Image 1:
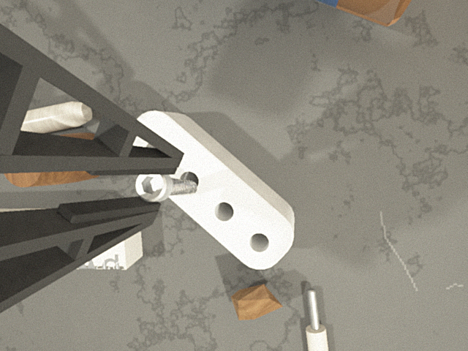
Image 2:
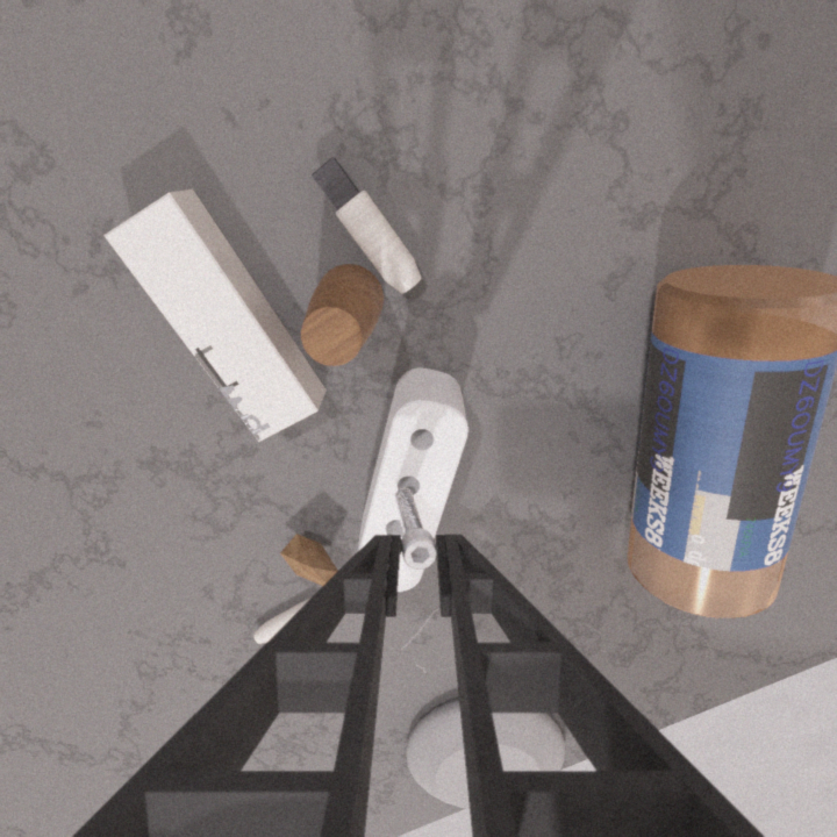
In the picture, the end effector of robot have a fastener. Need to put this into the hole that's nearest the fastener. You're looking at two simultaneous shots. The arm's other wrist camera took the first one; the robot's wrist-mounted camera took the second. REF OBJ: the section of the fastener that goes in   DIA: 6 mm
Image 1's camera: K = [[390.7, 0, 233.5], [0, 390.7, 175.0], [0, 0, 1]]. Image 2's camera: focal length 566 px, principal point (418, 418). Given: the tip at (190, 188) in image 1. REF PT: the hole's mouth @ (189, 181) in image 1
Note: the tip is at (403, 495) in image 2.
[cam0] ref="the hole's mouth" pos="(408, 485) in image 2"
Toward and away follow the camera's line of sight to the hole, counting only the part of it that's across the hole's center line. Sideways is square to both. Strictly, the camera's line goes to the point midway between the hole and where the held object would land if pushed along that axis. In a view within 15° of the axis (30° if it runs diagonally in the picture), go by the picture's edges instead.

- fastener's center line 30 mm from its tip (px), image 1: (157, 185)

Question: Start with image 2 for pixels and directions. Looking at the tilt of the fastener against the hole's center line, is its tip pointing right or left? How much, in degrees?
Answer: left, 8°

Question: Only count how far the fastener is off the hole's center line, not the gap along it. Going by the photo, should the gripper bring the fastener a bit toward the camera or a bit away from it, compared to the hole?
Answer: A bit toward the camera, 2.0 mm.

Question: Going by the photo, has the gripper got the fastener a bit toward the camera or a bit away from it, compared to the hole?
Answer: A bit away from the camera, 2.0 mm.
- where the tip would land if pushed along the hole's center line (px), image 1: (192, 187)
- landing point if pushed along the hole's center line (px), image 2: (403, 491)
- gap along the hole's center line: 2.7 mm
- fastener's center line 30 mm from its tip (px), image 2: (417, 543)
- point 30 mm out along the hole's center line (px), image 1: (161, 195)

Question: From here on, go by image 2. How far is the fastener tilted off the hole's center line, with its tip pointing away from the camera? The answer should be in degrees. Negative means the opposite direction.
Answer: 7

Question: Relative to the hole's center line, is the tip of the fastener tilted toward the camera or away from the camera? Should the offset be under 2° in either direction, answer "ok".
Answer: away

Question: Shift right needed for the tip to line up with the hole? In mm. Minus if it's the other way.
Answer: 1.6

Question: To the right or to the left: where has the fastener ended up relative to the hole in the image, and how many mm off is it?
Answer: To the left, 1.6 mm

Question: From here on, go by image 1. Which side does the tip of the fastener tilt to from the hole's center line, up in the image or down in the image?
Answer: down

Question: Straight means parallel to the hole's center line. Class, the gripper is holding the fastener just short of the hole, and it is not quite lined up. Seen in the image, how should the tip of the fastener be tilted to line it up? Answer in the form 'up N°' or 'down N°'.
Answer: up 11°
